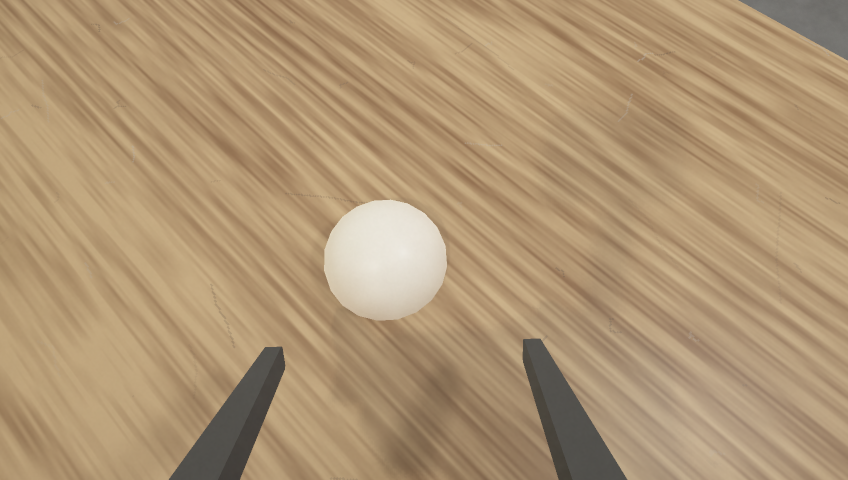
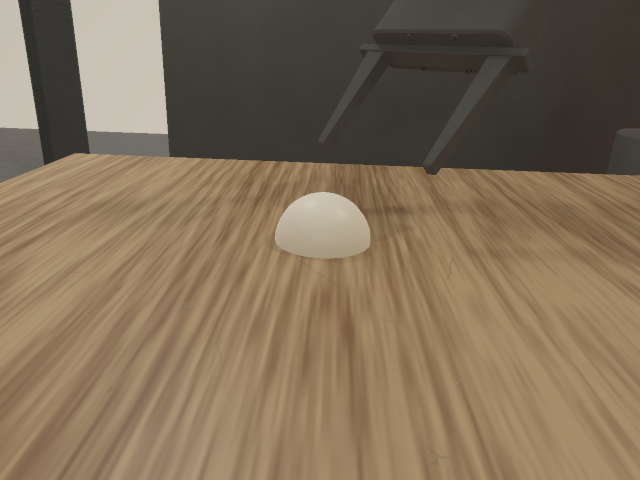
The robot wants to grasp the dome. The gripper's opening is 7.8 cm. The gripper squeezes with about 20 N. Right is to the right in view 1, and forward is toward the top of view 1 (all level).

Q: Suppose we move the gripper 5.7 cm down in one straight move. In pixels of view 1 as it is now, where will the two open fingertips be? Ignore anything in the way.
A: (320, 382) and (502, 376)

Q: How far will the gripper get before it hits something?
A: About 3.7 cm

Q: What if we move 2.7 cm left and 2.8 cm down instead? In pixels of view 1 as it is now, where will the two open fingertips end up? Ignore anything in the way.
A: (234, 370) and (440, 364)

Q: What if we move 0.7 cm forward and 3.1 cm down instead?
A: (307, 354) and (509, 347)

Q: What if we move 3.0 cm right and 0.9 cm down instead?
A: (376, 360) and (606, 353)

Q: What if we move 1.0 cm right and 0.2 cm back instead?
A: (314, 362) and (555, 355)
